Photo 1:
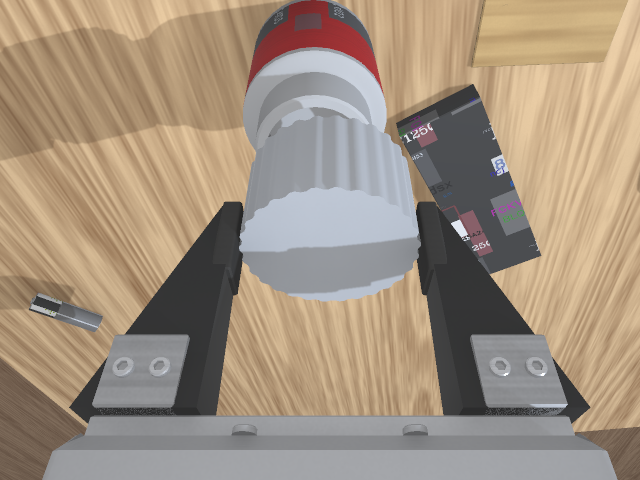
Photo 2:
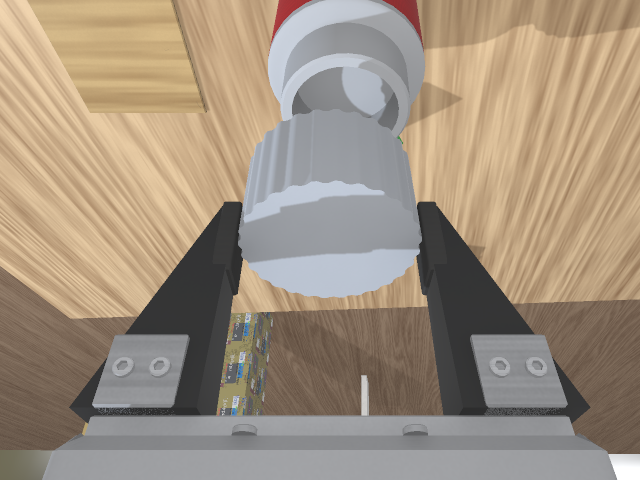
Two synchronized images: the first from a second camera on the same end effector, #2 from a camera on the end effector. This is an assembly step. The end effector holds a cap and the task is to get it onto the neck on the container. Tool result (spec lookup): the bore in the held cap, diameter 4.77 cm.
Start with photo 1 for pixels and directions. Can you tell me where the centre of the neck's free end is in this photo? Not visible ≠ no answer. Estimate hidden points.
(315, 151)
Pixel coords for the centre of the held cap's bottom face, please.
(329, 181)
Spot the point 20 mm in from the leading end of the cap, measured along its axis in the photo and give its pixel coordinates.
(329, 226)
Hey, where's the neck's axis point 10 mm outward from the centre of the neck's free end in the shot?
(315, 167)
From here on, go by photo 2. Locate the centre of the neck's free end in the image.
(345, 113)
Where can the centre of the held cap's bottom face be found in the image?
(329, 177)
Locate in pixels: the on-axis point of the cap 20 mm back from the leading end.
(329, 221)
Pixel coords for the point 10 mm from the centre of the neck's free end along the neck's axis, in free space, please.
(344, 132)
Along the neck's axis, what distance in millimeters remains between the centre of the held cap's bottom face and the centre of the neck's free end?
25.8 mm
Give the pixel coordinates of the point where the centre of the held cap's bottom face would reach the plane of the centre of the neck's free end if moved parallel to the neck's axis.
(332, 125)
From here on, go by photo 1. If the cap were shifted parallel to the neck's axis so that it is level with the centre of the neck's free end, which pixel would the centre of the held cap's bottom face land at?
(327, 139)
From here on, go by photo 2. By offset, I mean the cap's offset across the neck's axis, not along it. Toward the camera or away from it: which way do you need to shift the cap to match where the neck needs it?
Toward
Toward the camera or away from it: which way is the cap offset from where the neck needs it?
Away
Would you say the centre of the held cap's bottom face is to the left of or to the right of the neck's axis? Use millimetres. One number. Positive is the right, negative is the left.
-4.6
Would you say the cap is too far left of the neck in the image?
Yes
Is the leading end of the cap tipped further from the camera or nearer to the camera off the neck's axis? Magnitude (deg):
5° further
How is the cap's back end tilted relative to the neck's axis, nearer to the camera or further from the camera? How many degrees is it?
5° nearer
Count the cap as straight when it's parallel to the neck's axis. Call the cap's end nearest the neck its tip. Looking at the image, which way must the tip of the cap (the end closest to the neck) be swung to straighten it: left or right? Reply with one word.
right
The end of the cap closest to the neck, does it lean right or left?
It leans left.
